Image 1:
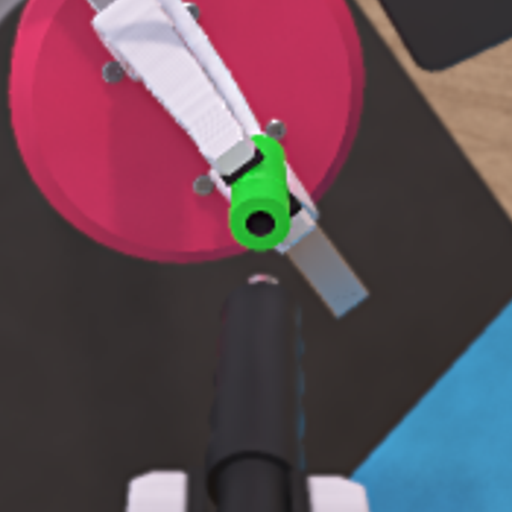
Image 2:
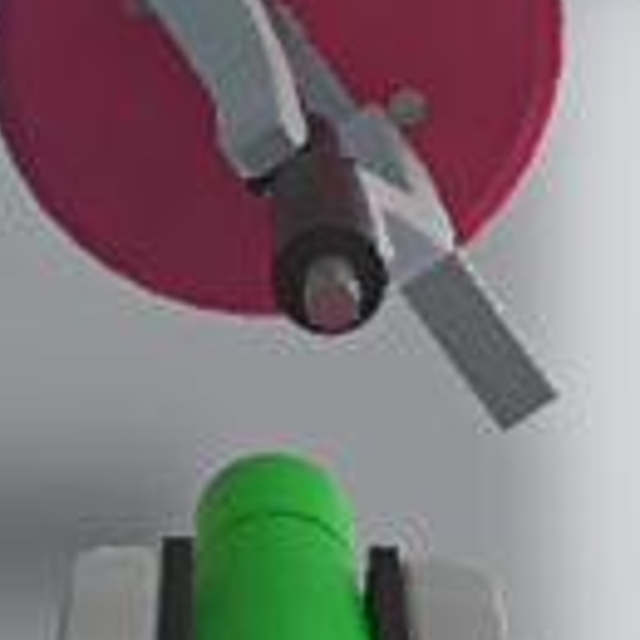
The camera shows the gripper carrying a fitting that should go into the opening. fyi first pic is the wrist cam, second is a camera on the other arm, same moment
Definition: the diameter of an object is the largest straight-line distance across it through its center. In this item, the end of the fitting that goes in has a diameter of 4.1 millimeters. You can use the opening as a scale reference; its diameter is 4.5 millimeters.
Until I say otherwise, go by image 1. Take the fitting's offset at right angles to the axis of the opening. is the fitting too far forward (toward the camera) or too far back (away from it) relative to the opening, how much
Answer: too far forward, 6.4 mm
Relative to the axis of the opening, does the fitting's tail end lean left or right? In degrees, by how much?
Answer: left, 2.3 degrees
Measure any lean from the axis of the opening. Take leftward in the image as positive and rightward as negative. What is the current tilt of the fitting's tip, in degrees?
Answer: -2.3°
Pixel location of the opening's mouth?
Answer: [260, 223]
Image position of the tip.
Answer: [262, 287]
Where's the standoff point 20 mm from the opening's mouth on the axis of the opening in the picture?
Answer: [262, 296]
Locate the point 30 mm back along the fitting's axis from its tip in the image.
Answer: [254, 461]
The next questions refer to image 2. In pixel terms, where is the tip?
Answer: [332, 304]
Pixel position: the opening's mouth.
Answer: [271, 524]
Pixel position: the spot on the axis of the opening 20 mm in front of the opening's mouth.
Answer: [263, 387]
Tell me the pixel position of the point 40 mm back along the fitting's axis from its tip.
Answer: [314, 176]
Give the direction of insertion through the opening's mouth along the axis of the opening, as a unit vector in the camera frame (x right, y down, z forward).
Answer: [-0.01, 0.21, -0.98]
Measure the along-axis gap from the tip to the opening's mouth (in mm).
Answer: 27.9 mm
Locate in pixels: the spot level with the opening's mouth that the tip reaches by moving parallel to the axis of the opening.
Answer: [365, 472]
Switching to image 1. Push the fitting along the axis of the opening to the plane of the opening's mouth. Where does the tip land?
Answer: [259, 185]
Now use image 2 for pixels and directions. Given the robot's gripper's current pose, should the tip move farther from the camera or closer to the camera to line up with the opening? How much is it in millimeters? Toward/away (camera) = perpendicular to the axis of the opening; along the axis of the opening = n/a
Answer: farther, 2.6 mm
